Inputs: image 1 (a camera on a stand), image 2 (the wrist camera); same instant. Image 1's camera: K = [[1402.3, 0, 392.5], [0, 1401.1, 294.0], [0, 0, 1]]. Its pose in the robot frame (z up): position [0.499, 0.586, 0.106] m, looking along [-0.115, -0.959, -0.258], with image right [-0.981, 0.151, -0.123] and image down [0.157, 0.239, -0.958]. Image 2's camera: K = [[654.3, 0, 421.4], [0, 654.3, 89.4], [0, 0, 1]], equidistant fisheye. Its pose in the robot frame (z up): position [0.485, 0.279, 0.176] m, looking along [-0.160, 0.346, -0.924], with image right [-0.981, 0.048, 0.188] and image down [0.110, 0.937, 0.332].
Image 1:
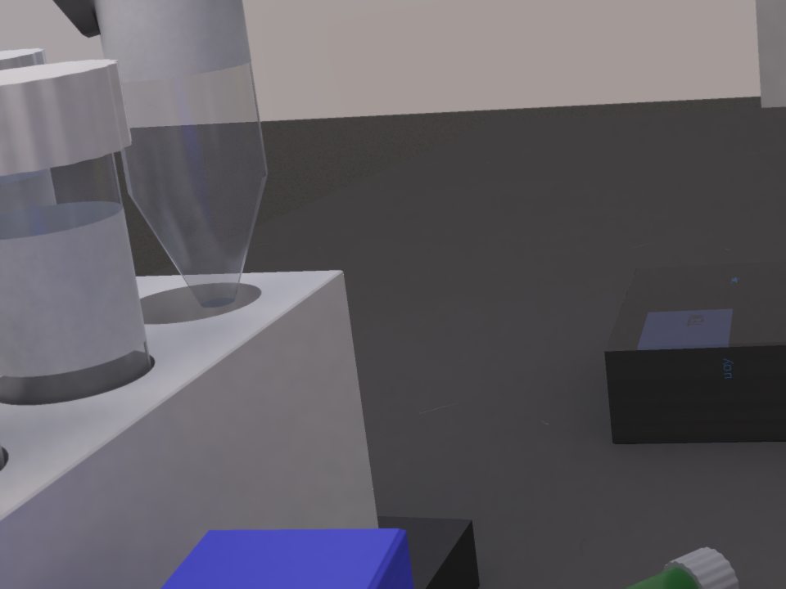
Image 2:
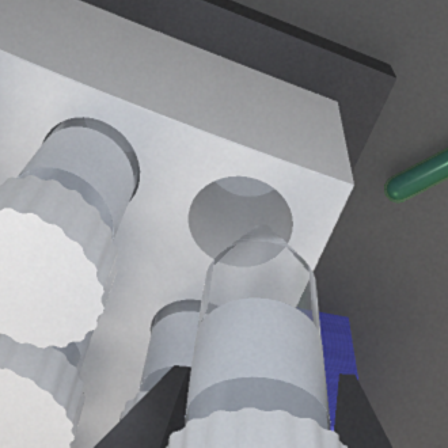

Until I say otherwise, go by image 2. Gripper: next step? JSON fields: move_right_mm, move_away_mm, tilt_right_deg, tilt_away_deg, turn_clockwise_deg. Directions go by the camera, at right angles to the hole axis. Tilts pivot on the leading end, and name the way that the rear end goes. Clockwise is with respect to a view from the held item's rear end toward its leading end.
{"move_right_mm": -5.3, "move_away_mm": -2.4, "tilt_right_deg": 0, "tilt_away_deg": 0, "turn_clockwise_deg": 0}

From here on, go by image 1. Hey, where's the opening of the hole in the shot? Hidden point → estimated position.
(190, 302)

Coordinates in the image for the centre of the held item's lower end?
(217, 302)

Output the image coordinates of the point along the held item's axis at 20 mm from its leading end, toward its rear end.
(198, 185)

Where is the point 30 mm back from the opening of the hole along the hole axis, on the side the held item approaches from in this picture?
(161, 126)

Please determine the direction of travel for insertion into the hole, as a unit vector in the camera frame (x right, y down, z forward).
[0.12, 0.96, 0.26]

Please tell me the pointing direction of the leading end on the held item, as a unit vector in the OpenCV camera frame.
[0.12, 0.96, 0.26]

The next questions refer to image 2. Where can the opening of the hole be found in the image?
(240, 223)

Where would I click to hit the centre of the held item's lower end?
(262, 234)

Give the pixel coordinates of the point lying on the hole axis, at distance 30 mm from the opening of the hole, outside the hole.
(232, 304)

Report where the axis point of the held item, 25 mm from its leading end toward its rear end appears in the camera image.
(259, 301)

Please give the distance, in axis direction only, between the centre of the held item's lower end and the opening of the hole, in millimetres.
0.1

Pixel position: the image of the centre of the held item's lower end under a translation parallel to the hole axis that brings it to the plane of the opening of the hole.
(262, 234)

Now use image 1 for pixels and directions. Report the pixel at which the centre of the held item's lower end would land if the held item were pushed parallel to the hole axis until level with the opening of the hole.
(218, 303)
